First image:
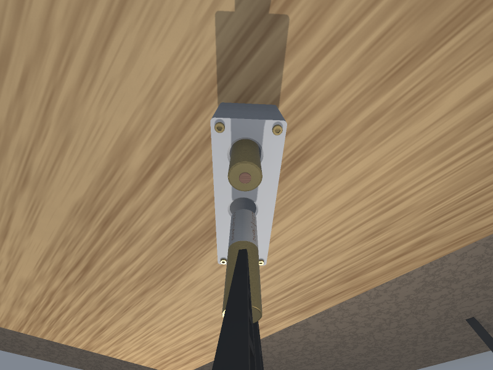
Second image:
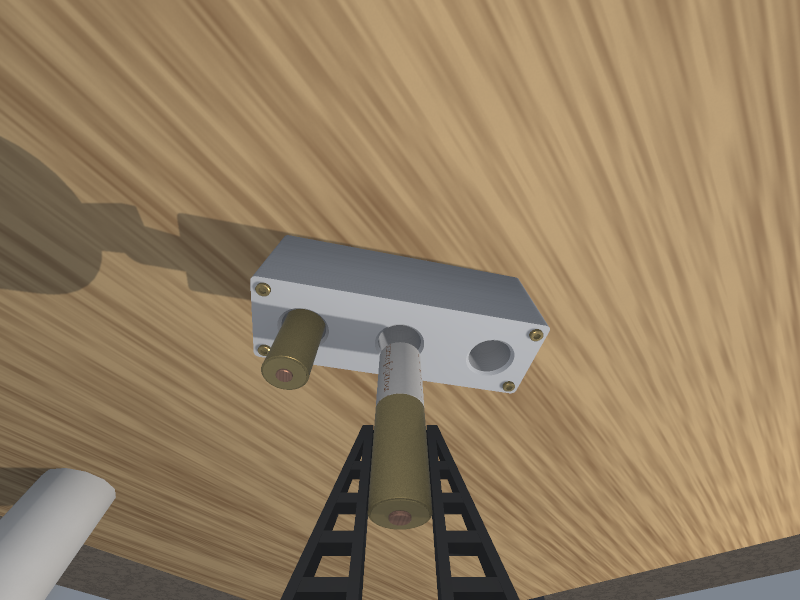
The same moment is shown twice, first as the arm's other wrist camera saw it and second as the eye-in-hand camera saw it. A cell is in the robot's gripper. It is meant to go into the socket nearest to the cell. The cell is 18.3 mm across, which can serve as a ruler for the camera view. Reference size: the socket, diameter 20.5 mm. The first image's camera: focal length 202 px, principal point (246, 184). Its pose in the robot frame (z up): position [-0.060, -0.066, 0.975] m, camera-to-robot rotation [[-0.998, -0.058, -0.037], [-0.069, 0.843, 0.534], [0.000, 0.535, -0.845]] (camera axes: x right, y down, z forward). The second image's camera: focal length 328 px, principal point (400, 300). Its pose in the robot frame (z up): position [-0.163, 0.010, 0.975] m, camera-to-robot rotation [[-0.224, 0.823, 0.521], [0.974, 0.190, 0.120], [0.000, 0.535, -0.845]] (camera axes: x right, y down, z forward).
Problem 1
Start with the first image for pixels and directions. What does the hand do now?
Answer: It's lined up and straight, so guide it straight in.
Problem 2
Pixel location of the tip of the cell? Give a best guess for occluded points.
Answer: (243, 218)
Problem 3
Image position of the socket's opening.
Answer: (243, 209)
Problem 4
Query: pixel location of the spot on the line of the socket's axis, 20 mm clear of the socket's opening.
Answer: (242, 228)
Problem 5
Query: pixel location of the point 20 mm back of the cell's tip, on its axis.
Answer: (243, 239)
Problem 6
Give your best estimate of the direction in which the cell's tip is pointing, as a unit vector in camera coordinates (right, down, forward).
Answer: [0.00, -0.53, 0.84]
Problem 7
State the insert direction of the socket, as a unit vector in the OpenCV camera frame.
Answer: [0.00, -0.53, 0.84]
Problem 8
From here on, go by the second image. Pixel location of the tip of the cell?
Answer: (400, 357)
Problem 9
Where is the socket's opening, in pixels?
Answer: (399, 344)
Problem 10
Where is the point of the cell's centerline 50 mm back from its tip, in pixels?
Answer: (399, 464)
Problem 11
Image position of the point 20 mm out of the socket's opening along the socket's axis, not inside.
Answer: (399, 374)
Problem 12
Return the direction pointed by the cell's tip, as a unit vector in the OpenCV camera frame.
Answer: [0.00, -0.53, 0.85]
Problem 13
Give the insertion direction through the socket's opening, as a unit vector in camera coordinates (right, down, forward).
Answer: [0.00, -0.53, 0.84]
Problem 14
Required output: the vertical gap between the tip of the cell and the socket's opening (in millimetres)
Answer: 9.9 mm
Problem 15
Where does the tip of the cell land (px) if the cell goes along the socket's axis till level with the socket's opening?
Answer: (400, 343)
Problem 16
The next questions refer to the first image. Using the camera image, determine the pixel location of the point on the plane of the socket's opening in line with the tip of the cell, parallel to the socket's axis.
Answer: (243, 209)
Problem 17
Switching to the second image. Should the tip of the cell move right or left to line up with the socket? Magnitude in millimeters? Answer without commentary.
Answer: Left, 0.2 mm
